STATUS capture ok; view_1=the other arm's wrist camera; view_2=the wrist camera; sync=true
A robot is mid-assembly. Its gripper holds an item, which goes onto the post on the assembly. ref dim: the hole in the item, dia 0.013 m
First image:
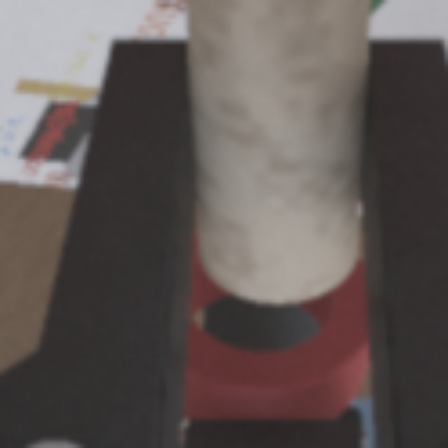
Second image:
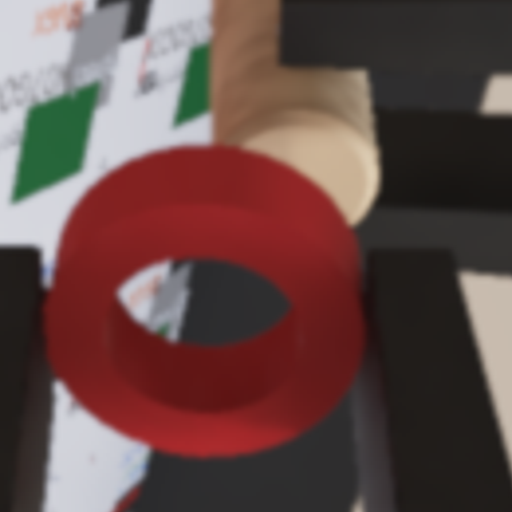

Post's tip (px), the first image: (278, 251)
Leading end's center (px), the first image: (259, 294)
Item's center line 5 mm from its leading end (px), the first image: (256, 330)
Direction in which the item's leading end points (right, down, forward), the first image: [0.07, -0.70, -0.71]
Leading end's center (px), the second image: (207, 272)
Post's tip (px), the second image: (294, 187)
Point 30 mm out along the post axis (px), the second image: (311, 489)
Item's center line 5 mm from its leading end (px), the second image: (204, 318)
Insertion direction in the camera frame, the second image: [0.01, -0.72, 0.69]
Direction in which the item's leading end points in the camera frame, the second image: [0.05, -0.67, 0.74]
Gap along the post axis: 11.8 mm
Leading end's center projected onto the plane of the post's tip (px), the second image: (208, 168)
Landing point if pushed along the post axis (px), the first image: (258, 195)
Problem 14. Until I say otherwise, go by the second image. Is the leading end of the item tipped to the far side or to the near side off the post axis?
Far side
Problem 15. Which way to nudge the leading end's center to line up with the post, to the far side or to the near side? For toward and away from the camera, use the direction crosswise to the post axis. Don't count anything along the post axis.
Far side
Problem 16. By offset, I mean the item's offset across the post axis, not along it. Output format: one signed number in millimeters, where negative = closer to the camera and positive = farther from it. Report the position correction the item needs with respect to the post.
2.0
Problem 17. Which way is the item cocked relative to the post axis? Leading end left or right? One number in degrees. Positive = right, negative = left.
+2
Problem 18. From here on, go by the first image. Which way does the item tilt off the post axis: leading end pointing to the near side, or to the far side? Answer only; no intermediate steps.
Near side
